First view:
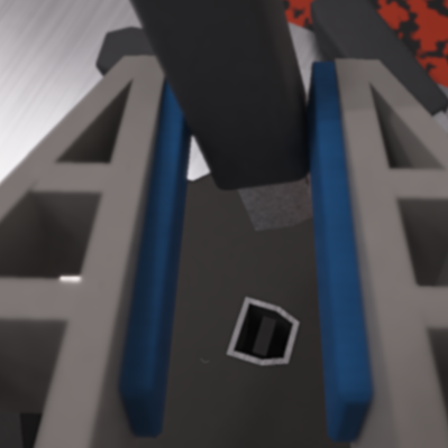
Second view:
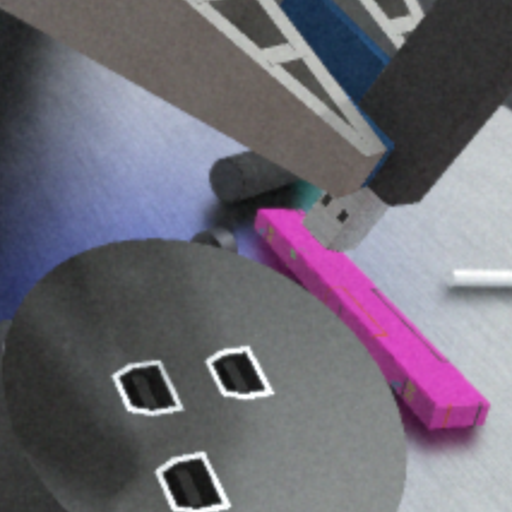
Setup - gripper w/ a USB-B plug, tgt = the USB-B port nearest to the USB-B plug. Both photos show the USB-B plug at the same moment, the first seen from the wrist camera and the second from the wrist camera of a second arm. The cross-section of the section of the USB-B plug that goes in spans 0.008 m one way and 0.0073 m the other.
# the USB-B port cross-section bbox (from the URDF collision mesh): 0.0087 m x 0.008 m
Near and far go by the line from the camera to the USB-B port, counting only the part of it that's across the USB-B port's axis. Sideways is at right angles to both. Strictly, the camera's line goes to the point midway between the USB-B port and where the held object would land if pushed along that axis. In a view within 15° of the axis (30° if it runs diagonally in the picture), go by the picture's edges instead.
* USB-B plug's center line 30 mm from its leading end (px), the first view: (218, 10)
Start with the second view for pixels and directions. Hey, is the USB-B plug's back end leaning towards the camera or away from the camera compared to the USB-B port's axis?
Away
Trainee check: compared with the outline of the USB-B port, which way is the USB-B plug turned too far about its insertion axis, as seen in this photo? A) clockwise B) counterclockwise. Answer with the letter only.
B
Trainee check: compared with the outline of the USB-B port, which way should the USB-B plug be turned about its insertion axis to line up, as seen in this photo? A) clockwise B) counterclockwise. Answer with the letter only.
A
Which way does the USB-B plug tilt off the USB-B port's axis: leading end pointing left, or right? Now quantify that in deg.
Left, 7°
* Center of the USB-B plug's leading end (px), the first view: (285, 200)
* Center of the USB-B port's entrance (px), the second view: (237, 373)
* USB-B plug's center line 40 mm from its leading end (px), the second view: (499, 15)
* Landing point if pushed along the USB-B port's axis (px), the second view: (237, 378)
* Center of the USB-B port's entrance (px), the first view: (264, 333)
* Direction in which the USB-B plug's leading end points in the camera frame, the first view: [0.25, 0.66, 0.71]
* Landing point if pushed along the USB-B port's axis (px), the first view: (269, 329)
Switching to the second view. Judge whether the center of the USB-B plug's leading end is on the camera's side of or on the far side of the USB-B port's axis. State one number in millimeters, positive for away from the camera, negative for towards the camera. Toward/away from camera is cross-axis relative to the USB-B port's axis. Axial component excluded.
-0.9
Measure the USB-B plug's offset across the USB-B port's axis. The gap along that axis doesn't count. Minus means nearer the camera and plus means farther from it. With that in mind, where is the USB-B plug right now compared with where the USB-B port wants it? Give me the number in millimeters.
-0.9 mm
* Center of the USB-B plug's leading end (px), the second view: (324, 234)
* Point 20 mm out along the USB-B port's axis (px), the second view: (282, 299)
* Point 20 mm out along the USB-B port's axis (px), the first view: (271, 272)
